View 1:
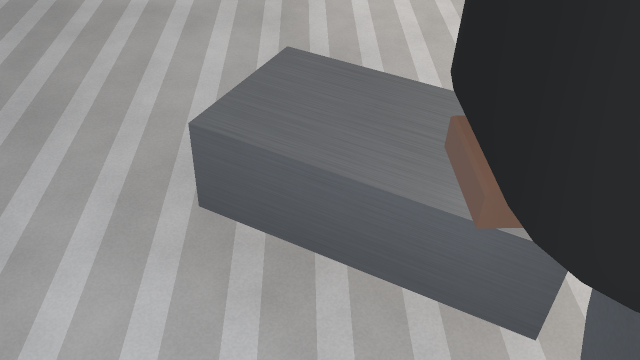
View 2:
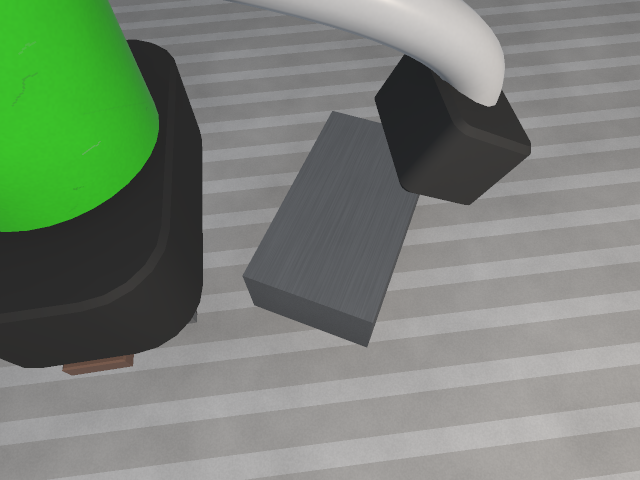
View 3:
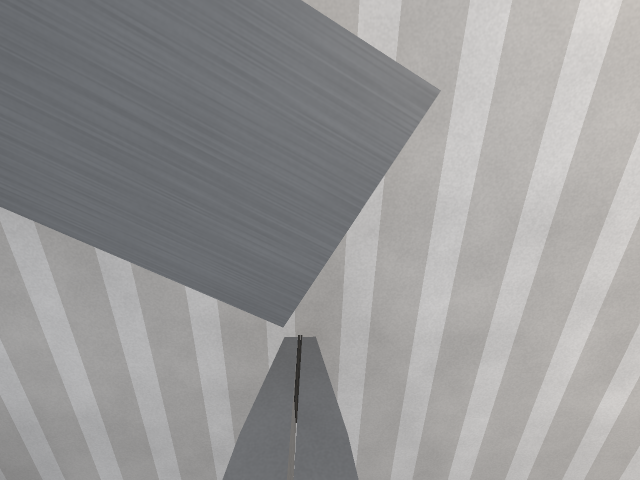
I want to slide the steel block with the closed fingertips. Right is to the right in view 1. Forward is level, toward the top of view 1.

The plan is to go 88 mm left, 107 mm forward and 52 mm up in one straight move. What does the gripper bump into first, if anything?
The steel block
